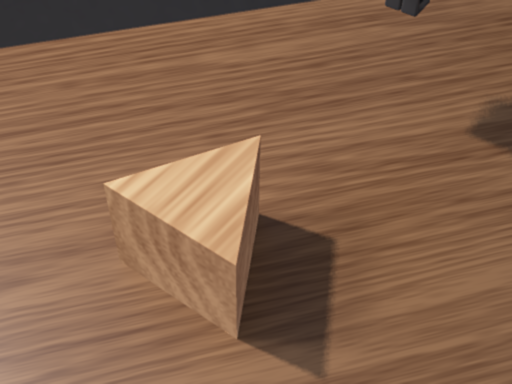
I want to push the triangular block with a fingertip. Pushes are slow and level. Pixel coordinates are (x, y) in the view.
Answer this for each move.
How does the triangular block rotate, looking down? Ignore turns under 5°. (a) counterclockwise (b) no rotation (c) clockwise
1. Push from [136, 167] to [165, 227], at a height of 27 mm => a
